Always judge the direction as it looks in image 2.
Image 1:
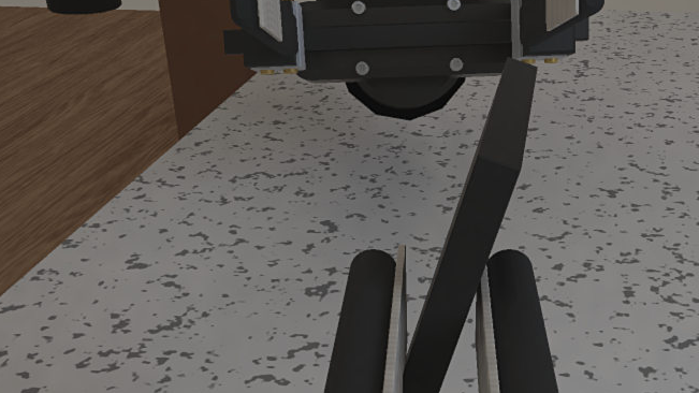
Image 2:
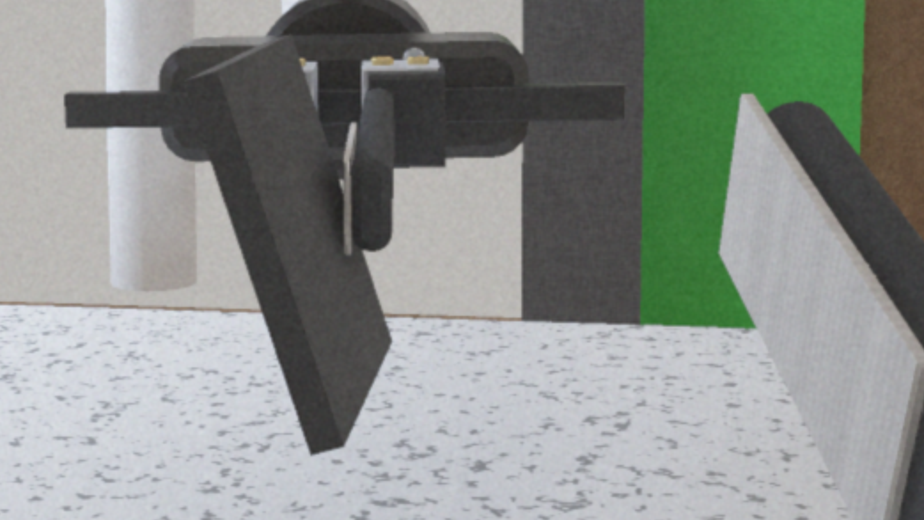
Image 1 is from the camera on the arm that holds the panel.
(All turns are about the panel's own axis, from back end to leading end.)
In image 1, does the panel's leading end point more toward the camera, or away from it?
Away
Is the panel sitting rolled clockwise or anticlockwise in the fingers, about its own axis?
Anticlockwise
